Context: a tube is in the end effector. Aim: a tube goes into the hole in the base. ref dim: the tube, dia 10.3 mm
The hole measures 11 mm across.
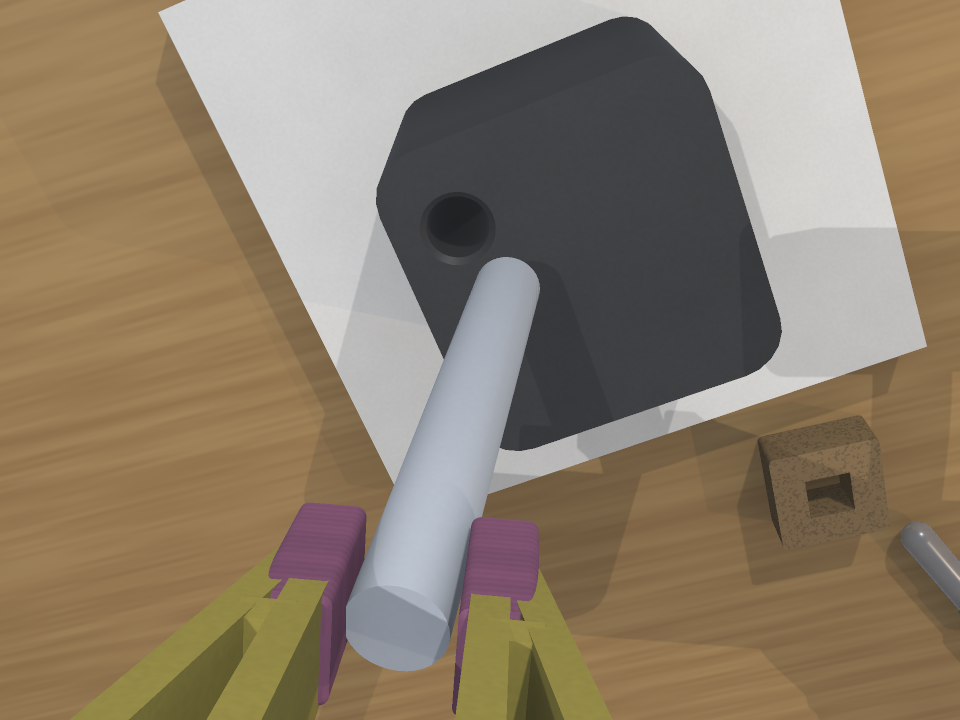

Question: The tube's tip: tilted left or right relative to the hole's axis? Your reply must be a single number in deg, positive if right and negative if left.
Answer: +8

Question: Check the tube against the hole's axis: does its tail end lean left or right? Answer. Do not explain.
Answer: left

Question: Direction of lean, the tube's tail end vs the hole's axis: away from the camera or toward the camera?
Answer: away

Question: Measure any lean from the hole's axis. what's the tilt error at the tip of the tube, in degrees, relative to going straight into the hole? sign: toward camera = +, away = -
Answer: +3°

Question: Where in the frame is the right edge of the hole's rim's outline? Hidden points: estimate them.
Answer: (489, 230)

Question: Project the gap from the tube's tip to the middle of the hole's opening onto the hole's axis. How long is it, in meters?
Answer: 0.0148 m

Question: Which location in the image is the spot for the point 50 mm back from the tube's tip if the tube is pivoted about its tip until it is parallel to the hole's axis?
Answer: (513, 432)

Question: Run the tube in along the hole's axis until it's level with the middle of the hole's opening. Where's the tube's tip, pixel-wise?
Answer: (507, 254)

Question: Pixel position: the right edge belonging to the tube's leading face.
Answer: (537, 287)

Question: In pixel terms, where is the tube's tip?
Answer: (508, 284)

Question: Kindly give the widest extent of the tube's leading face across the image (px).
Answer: 58 px

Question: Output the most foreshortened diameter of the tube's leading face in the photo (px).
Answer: 52 px

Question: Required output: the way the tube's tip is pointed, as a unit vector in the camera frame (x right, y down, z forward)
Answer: [0.15, -0.46, 0.88]

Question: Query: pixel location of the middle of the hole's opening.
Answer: (457, 229)

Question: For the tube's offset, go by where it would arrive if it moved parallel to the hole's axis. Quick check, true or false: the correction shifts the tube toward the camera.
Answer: True

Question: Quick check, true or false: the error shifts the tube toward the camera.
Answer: False
